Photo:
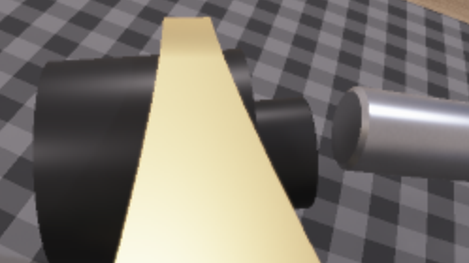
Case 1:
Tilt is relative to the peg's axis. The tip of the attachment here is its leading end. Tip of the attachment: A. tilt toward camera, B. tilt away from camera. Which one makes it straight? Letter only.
B
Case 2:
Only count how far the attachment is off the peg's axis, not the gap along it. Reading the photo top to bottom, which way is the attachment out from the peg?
Toward the bottom
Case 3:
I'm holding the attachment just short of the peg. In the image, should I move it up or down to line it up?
up
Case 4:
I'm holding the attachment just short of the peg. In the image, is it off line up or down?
down
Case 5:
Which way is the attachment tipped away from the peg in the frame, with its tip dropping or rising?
rising
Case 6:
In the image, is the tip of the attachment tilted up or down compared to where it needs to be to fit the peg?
up
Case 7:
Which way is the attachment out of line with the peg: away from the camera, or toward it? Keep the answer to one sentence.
It is out of line away from the camera.
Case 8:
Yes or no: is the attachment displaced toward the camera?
No
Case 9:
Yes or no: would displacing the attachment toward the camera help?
Yes
